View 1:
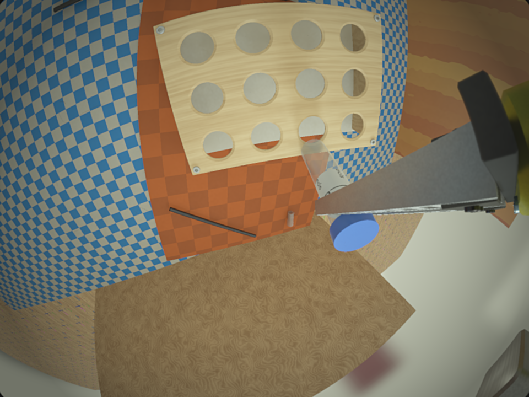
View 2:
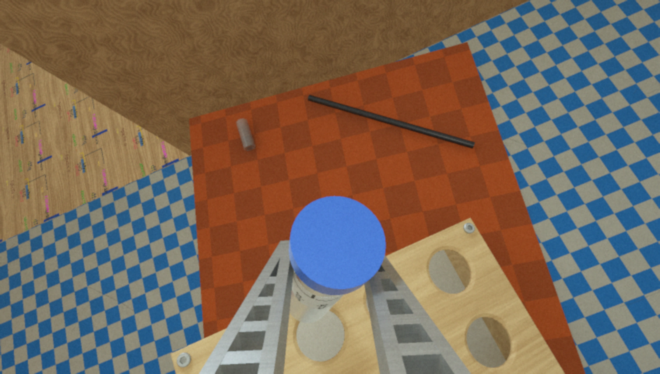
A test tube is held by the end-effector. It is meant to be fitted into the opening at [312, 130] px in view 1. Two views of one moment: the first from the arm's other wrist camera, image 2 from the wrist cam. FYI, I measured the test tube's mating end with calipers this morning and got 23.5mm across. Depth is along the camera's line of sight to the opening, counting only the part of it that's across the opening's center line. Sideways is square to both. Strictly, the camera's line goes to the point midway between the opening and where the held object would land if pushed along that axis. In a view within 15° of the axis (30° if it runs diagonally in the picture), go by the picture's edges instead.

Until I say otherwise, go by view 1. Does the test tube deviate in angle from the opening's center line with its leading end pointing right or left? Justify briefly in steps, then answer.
Leading end at (313, 150)
50 mm back along its center line: (330, 182)
If it were straight, that would be at (336, 178)
The difference has a component of 7.0 px left
At about 1.35 px/mm, that's 7.0 / 1.35 = 5.2 mm
Its rear end leans asin(5.2 / 50) = 6° that way, so its leading end points right
=> Right
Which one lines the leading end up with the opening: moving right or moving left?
Right
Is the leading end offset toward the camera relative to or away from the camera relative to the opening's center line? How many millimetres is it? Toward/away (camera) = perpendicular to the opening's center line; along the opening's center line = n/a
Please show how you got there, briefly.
Leading end at (313, 150), opening at (312, 130)
Gap along the axis ≈ 1.2 mm
Pushed straight in, it lands at (312, 149)
Its miss has a component of 13.5 px away from the camera
Scale that way ≈ 0.96 px/mm
Offset = 13.5 / 0.96 = 14.1 mm
=> 14.1 mm away
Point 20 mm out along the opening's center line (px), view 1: (321, 138)
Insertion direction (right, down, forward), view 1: [-0.15, -0.60, 0.79]
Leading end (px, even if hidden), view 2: (308, 300)
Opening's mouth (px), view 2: (320, 334)
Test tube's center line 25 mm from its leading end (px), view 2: (312, 291)
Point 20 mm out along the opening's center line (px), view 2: (323, 334)
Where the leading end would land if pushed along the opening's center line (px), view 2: (307, 300)
